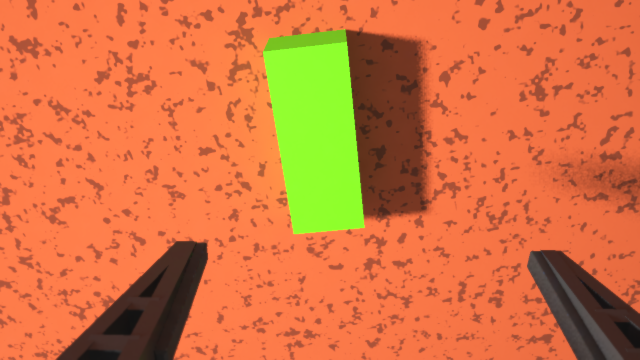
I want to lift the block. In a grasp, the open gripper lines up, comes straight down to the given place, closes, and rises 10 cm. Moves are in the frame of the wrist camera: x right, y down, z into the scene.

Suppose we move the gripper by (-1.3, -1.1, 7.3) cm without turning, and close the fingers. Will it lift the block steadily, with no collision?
Yes.

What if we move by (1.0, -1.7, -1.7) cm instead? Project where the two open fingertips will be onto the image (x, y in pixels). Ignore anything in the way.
(244, 171) and (618, 179)

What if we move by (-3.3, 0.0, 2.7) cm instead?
(107, 236) and (366, 243)

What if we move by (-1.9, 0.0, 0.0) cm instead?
(123, 248) and (442, 256)

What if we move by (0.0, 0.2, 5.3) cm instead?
(243, 235) and (462, 241)

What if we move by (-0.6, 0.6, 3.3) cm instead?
(213, 256) and (462, 262)

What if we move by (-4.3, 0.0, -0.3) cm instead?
(9, 251) and (335, 259)
